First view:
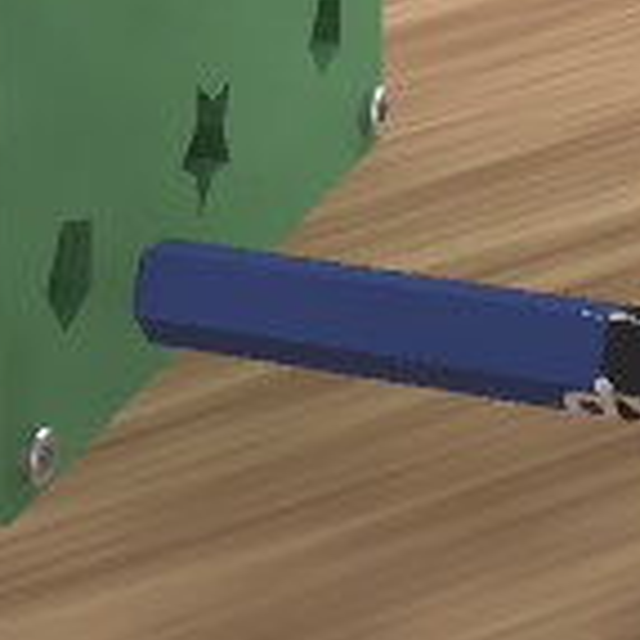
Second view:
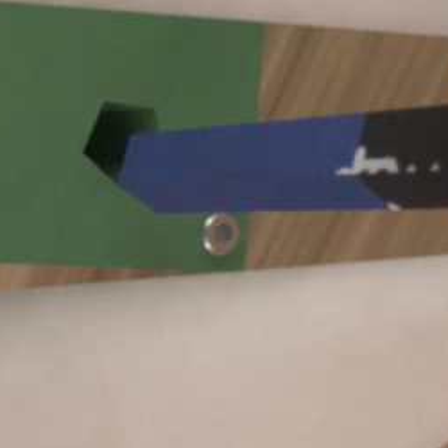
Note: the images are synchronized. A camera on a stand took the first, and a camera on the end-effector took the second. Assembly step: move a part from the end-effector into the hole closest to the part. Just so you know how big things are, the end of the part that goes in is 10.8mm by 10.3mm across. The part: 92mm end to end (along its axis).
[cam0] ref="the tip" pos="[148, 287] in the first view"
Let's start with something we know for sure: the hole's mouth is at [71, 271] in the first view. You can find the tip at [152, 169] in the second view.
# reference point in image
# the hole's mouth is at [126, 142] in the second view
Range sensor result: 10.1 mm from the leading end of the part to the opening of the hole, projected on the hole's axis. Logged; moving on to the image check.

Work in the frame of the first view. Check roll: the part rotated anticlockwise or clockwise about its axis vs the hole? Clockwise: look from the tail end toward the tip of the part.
Anticlockwise
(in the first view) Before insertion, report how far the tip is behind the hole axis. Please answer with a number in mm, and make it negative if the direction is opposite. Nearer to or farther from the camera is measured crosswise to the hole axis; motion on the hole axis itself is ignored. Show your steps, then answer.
The first view: tip at [148, 287], hole at [71, 271]
The second view: tip at [152, 169], hole at [126, 142]
Let g be the gap along the axis, d the offset away from the first view's camera, and s the offset downward in the first view
s ≈ 0.3 mm
In the first view it looks 7.8 mm out along the axis: 0.93 g + 0.37 d = 7.8
In the second view it looks 3.6 mm across the axis (down is positive): -0.83 d + 0.56 s = 3.6
Solving: g = 10.0 mm, d = -4.1 mm
Final answer: -4.1
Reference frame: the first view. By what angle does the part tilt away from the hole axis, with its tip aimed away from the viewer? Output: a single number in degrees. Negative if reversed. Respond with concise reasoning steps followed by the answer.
Tip at [148, 287]
30 mm back along its center line: [443, 332]
If it were straight, that would be at [440, 334]
The difference has a component of 2.7 px away from the viewer
At about 3.01 px/mm, that's 2.7 / 3.01 = 0.9 mm
Its tail end leans asin(0.9 / 30) = 2° that way, so its tip points toward the viewer
Final answer: -2
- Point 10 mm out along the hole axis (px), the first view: [162, 286]
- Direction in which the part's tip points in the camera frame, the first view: [-0.87, -0.11, 0.48]
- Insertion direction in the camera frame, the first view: [-0.85, -0.12, 0.51]
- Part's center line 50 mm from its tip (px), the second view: [416, 154]
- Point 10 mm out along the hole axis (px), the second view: [165, 141]
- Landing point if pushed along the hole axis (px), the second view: [112, 170]
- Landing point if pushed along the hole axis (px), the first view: [55, 271]
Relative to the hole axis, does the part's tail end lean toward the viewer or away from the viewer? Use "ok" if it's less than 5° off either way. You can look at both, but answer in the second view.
ok
